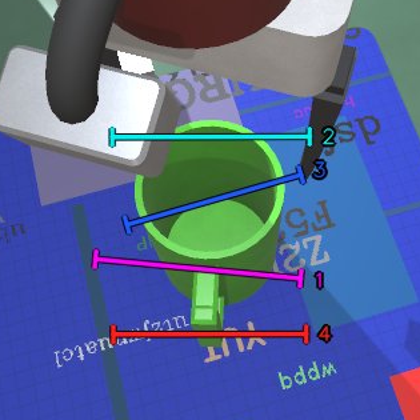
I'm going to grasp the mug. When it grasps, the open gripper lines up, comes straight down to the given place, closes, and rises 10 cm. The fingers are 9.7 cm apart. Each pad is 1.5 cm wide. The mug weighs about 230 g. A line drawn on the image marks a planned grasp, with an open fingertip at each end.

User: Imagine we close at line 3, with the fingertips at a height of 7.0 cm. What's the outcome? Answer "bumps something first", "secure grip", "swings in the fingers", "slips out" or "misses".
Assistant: secure grip
